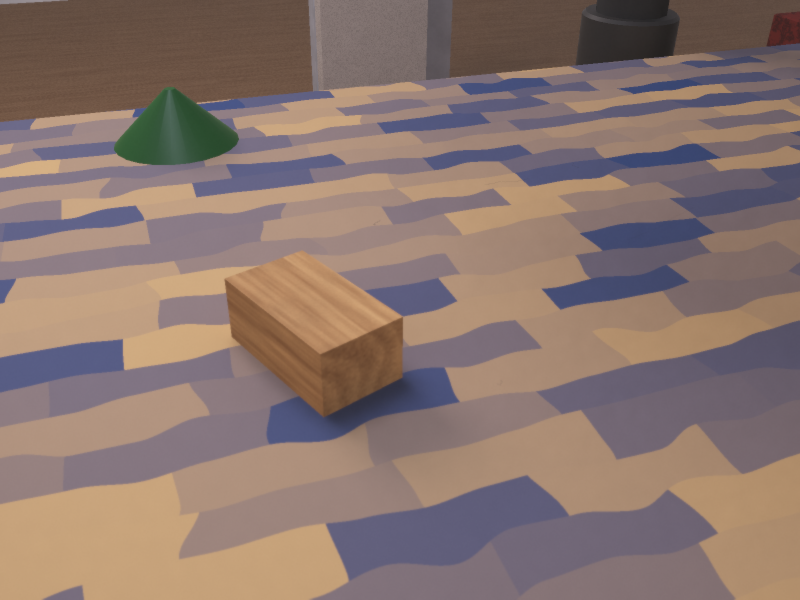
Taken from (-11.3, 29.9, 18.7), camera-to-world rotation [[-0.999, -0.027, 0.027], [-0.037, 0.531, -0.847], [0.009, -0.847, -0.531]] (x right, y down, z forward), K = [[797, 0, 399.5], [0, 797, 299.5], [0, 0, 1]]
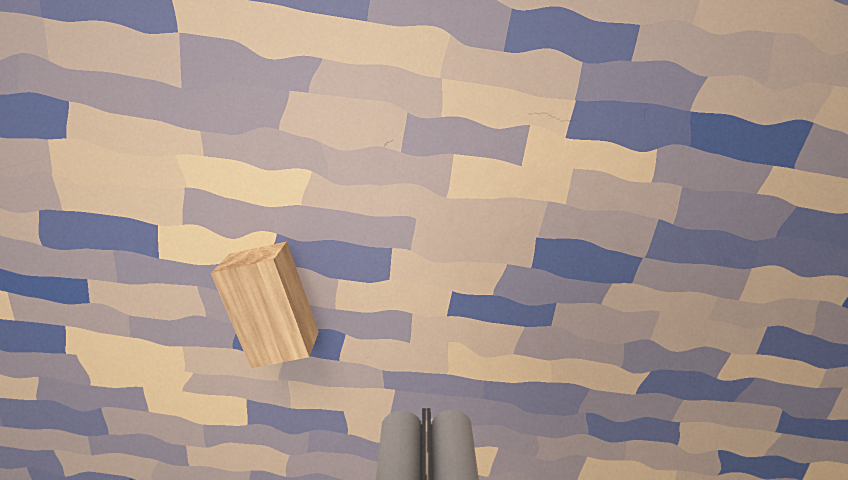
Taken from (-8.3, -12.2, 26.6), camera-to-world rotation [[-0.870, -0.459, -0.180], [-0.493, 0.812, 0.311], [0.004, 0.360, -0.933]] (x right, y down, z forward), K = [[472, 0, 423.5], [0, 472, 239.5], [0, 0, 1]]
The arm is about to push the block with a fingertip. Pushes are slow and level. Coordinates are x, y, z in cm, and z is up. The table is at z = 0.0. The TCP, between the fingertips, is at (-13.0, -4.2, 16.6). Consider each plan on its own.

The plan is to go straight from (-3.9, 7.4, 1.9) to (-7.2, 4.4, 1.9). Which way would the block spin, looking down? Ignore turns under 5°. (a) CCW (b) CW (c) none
c

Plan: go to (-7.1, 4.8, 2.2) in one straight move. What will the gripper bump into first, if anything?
The block

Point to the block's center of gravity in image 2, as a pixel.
(269, 304)

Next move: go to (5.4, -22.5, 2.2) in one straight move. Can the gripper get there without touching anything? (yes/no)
yes

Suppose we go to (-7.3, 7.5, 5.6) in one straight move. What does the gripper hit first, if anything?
Nothing
